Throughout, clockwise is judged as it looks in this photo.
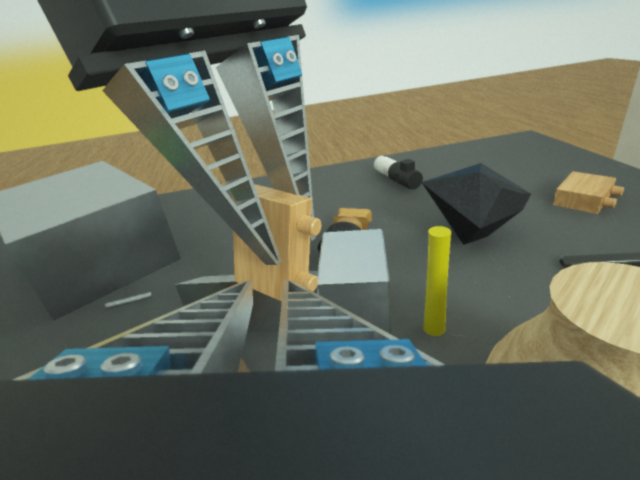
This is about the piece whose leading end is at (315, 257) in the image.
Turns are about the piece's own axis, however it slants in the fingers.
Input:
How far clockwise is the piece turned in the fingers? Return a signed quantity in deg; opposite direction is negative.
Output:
13
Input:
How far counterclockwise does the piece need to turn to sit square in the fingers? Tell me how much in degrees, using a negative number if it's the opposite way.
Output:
13
